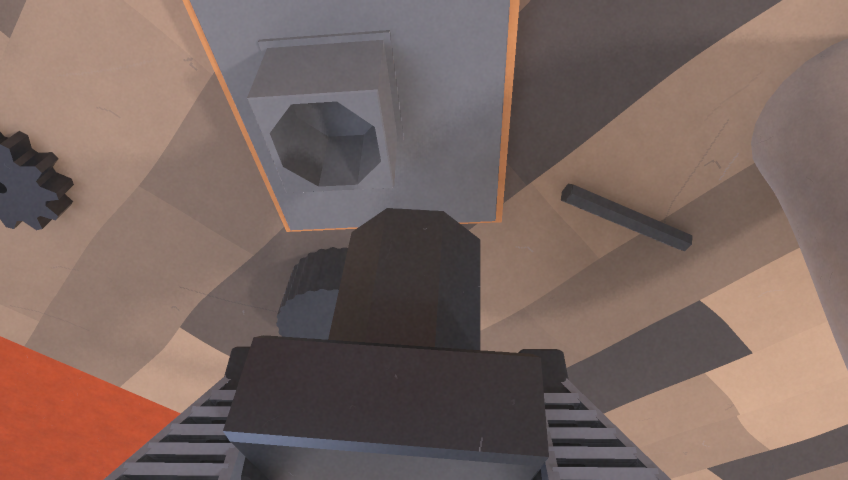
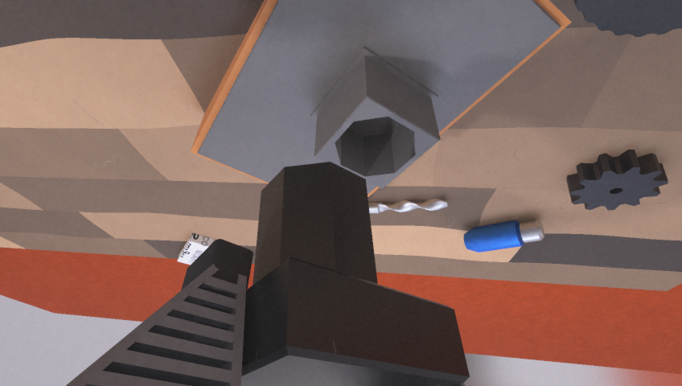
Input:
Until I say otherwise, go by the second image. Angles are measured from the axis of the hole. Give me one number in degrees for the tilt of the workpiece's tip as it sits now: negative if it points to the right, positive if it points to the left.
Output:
+3°
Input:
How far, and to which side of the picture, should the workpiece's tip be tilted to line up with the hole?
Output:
3° to the right
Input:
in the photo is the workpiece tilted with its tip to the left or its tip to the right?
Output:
left
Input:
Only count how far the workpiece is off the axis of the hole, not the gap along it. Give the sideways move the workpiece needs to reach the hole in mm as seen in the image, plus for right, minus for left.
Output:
+19 mm
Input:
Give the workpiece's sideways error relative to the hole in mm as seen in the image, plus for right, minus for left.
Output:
-19 mm
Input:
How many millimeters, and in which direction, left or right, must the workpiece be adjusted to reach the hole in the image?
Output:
19 mm, right
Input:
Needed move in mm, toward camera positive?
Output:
-17 mm
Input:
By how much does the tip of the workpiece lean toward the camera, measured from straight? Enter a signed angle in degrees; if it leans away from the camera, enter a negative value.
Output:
2°
